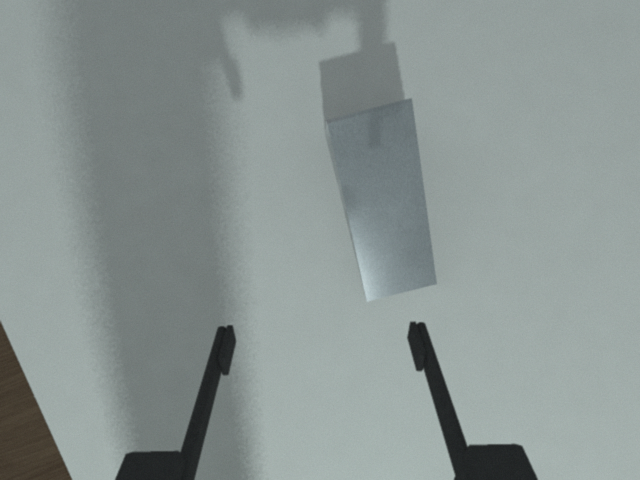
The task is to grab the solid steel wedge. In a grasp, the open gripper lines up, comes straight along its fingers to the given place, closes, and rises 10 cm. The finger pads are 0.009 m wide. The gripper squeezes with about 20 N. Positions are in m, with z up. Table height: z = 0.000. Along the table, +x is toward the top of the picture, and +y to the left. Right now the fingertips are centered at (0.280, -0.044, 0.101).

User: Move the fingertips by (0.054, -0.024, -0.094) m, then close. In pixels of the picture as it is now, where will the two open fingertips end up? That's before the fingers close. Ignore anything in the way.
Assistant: (307, 199) and (410, 197)

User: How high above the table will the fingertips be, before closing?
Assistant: 0.008 m

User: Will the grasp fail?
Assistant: Yes.

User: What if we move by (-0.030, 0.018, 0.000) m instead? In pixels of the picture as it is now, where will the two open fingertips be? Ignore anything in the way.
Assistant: (188, 410) and (359, 406)

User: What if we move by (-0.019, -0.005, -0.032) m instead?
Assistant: (261, 349) and (399, 346)
